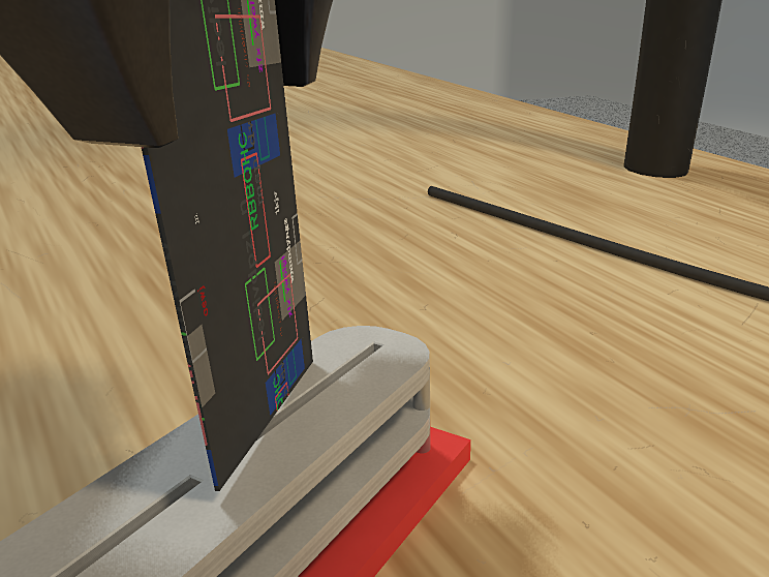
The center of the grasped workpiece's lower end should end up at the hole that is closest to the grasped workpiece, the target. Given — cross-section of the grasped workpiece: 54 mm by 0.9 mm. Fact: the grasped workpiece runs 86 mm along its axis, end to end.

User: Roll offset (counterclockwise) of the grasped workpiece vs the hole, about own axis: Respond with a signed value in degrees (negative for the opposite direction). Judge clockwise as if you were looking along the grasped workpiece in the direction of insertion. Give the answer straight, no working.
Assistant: 20

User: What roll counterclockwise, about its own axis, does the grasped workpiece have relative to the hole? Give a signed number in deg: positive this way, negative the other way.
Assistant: 20

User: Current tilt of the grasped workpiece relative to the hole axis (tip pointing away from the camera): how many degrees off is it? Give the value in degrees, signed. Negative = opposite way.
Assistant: -3

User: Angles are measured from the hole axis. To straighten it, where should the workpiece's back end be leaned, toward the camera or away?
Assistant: It should be leaned toward the camera.

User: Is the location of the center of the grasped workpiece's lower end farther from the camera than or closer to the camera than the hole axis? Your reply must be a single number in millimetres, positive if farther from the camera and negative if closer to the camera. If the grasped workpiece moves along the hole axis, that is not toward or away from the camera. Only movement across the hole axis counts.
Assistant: -10.7

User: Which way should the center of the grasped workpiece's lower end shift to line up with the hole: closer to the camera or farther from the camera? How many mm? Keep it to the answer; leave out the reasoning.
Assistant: Farther, 10.7 mm

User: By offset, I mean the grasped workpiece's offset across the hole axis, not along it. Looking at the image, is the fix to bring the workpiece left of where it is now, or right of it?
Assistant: The fix is to bring it right.

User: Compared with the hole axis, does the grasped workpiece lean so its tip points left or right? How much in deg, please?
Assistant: Left, 1 degree
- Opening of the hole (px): (313, 391)
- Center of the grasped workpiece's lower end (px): (271, 416)
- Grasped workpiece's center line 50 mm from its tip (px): (237, 188)
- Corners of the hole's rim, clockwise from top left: (223, 452), (373, 342), (382, 344), (233, 456)
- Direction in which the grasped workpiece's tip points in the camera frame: [-0.05, 0.86, 0.50]
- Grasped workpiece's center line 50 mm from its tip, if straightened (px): (234, 191)
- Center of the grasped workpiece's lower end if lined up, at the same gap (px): (312, 386)
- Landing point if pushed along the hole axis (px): (272, 422)
